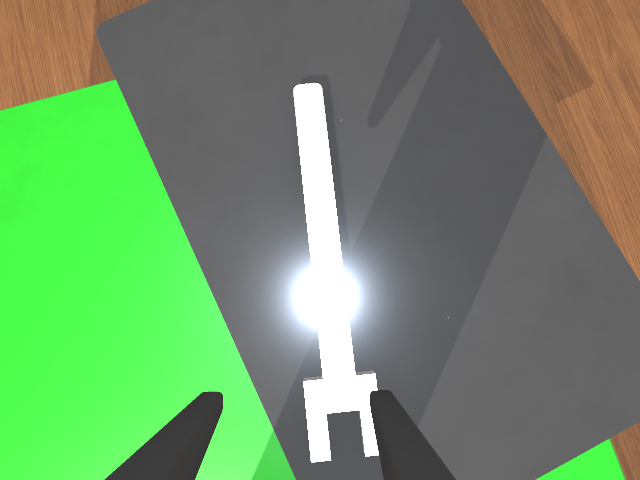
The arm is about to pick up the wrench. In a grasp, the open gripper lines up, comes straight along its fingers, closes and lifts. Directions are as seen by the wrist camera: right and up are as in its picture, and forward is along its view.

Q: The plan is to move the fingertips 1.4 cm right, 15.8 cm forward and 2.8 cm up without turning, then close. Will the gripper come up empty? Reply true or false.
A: false

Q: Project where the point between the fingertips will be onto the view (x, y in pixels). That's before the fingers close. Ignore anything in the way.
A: [328, 274]

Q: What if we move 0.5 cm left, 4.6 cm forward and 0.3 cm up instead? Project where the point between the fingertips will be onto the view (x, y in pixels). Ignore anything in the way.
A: [291, 351]

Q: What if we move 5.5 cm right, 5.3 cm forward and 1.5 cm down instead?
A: [423, 388]

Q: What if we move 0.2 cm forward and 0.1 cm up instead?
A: [296, 394]

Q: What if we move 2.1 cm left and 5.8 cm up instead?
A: [231, 222]

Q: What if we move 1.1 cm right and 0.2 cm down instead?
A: [330, 407]

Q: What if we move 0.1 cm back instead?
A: [296, 401]

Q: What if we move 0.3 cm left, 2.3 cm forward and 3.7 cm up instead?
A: [291, 278]
